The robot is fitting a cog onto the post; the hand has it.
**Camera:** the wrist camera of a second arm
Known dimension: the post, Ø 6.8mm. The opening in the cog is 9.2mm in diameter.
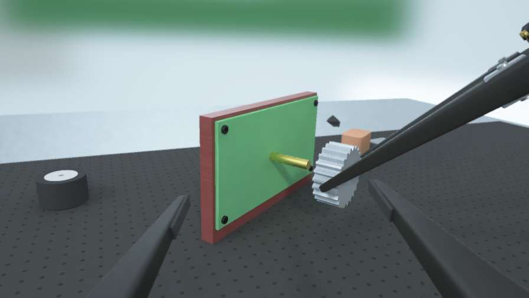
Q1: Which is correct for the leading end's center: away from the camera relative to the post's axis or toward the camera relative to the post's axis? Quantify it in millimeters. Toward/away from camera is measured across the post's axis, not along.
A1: 1.4 mm away
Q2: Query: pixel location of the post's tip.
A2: (308, 165)
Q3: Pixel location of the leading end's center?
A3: (326, 171)
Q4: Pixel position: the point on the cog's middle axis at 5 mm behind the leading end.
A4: (332, 173)
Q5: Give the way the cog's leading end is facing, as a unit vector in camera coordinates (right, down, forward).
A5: [-0.83, -0.19, 0.52]
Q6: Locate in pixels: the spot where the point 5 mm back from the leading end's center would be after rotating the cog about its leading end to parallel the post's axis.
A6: (332, 173)
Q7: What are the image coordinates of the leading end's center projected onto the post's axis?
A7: (325, 169)
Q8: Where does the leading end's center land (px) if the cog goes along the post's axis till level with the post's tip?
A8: (308, 167)
